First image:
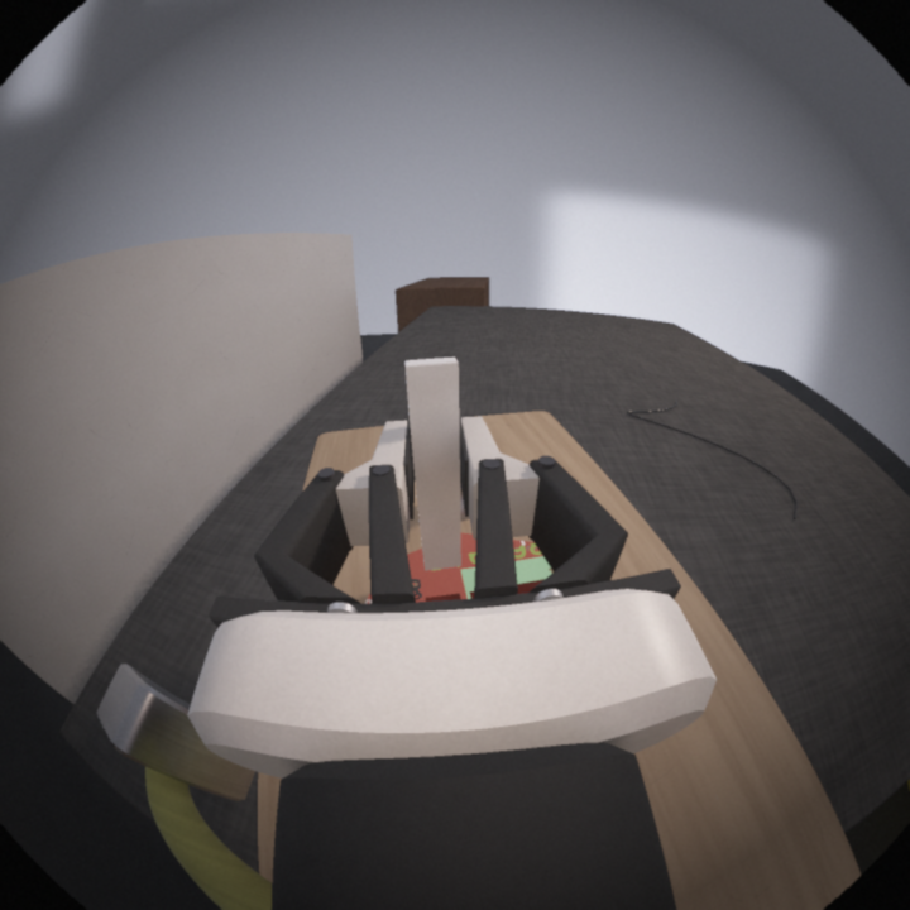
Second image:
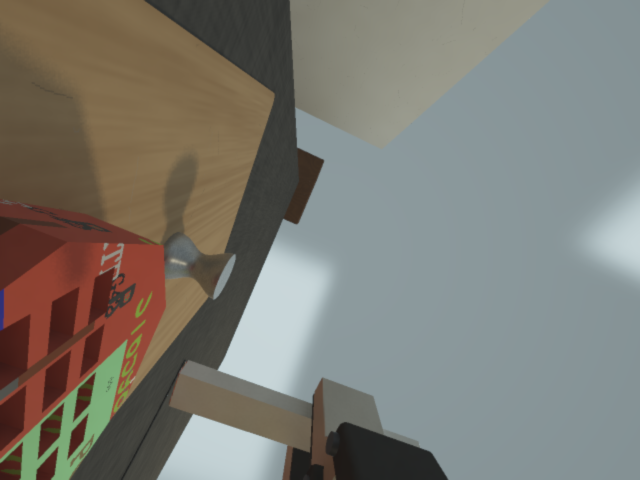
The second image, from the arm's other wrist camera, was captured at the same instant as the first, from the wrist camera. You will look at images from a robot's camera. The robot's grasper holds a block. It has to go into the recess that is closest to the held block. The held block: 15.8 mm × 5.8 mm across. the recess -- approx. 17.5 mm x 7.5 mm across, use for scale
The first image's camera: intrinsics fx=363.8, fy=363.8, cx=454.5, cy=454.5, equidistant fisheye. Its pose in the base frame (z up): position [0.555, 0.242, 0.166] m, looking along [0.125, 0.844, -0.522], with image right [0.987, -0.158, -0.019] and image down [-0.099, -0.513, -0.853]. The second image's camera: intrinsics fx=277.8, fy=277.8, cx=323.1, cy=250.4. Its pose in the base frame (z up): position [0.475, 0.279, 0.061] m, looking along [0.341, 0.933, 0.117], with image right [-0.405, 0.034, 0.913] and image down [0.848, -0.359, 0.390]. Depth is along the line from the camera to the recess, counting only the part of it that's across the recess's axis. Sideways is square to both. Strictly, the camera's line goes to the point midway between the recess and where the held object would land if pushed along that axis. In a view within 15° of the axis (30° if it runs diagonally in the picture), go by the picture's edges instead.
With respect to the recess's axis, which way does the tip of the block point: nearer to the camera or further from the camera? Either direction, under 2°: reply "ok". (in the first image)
ok

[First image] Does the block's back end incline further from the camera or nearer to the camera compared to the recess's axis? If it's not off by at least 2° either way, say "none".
none

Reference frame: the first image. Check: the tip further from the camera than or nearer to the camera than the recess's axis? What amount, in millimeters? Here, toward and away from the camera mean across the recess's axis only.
0.3 mm nearer

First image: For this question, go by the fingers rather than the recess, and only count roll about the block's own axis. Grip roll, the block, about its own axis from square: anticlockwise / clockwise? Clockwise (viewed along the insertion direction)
Anticlockwise
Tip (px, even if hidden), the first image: (442, 564)
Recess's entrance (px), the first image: (443, 601)
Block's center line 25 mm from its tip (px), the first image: (439, 522)
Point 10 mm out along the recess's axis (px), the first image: (442, 589)
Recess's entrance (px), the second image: (92, 350)
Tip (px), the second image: (177, 382)
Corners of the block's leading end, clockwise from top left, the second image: (186, 361), (176, 391), (168, 403), (178, 372)
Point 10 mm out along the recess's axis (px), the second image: (123, 361)
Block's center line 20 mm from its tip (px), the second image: (234, 402)
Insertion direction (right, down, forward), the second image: [-0.91, -0.39, -0.12]
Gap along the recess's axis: 28.7 mm
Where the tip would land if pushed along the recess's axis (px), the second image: (91, 352)
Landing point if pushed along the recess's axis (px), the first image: (444, 601)
